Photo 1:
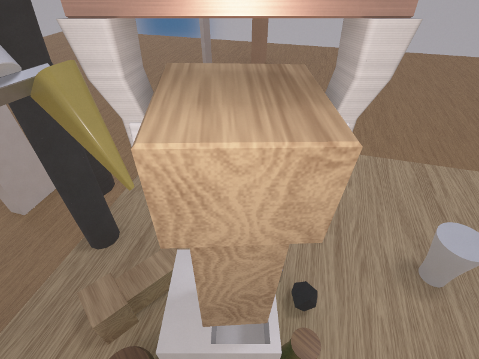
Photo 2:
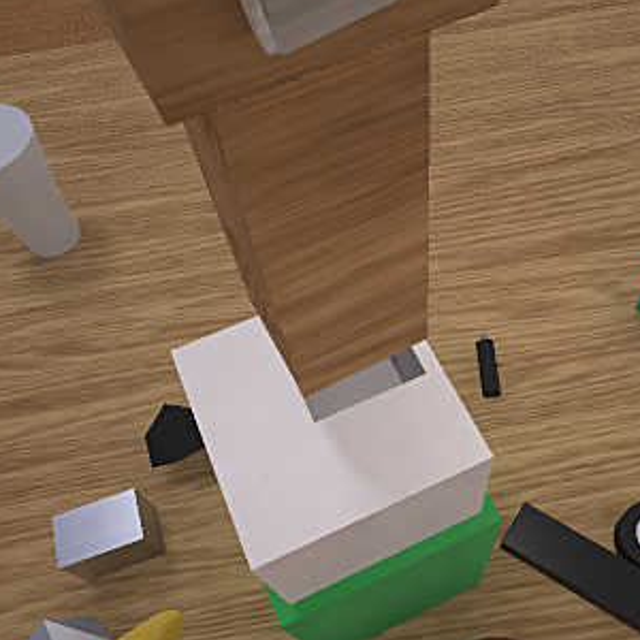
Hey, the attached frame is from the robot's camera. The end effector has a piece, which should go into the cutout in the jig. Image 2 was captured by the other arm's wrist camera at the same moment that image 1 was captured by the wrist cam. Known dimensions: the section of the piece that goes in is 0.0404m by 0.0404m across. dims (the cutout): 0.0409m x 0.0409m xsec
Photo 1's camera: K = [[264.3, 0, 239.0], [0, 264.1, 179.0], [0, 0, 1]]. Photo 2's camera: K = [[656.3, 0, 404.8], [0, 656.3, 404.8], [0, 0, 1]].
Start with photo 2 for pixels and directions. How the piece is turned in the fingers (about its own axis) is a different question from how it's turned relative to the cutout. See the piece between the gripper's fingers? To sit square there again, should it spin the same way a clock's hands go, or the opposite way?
It should spin the same way as a clock's hands, by 3.8°.

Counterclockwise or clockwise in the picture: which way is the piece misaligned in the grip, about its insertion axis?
counterclockwise

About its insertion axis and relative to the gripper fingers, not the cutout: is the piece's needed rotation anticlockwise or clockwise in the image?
clockwise

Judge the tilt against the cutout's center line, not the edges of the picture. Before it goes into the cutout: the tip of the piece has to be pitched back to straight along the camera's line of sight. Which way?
Away from the lens

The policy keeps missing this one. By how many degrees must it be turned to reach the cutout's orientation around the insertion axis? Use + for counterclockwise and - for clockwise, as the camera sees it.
-3.8°

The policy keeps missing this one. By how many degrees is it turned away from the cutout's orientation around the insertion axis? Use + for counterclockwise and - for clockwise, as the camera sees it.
3.8°

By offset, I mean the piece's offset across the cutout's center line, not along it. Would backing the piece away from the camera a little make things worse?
No
